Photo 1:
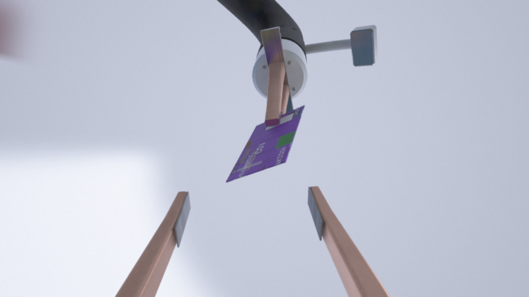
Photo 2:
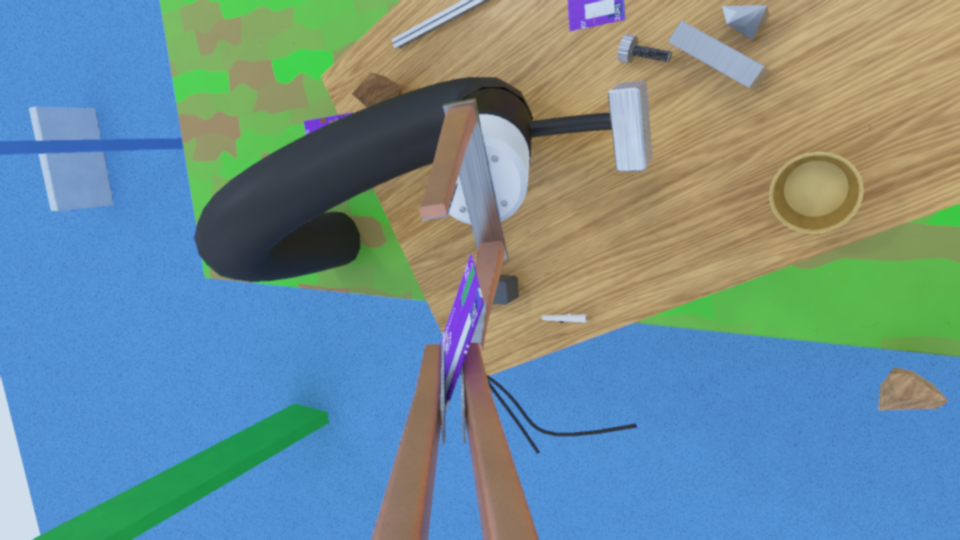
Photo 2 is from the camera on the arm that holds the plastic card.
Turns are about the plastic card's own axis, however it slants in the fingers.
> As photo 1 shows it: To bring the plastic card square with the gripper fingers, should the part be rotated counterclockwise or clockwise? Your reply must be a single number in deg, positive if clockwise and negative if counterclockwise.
20
